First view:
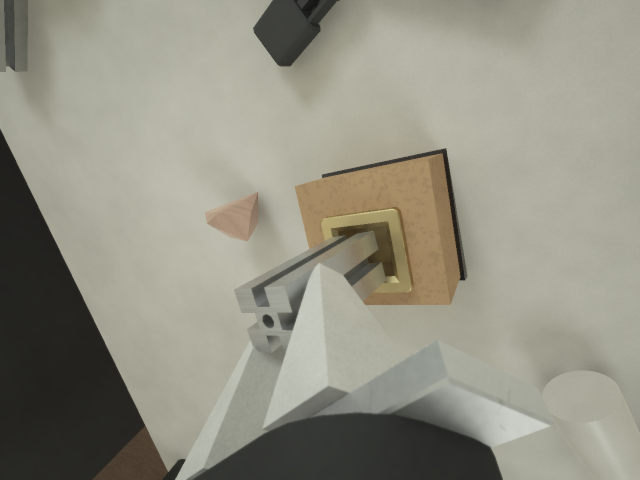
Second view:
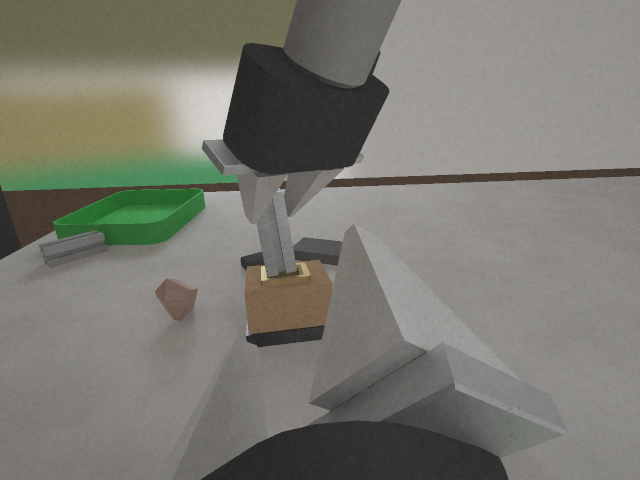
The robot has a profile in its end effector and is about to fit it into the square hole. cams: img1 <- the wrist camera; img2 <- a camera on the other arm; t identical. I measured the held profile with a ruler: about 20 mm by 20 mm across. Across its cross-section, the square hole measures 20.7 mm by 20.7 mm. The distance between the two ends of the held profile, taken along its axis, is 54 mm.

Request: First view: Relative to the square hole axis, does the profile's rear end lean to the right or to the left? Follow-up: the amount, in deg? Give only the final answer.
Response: left, 5.5°
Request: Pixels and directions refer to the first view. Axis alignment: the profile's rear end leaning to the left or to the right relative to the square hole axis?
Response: left
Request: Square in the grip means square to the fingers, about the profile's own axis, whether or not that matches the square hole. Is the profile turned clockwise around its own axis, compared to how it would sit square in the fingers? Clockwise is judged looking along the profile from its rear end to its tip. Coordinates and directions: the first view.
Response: yes
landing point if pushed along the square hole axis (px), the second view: [280, 271]
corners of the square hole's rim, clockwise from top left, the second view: [269, 268], [297, 265], [300, 273], [269, 276]
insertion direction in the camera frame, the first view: [0.46, -0.29, 0.84]
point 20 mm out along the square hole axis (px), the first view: [343, 272]
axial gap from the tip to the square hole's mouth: 1.2 mm
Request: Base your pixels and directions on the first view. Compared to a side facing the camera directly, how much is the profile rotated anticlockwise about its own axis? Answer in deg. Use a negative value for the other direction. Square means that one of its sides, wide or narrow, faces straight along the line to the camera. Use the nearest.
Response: -24.5
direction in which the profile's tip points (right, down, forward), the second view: [0.15, 0.96, 0.24]
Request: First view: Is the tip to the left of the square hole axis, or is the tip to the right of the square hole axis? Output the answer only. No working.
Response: left
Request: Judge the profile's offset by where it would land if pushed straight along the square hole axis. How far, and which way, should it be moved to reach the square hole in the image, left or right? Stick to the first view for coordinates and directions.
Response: 2.2 mm right
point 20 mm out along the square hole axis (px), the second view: [282, 243]
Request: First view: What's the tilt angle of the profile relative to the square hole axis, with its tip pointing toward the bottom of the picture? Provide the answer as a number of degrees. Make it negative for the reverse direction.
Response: -1.4
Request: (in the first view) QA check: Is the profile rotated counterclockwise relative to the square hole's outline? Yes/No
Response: Yes
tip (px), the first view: [357, 258]
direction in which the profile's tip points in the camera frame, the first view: [0.54, -0.29, 0.79]
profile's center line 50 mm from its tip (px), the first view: [277, 314]
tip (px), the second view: [280, 269]
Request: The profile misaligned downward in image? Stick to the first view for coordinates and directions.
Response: Yes
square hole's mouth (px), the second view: [284, 270]
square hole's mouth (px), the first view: [364, 254]
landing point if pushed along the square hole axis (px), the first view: [358, 257]
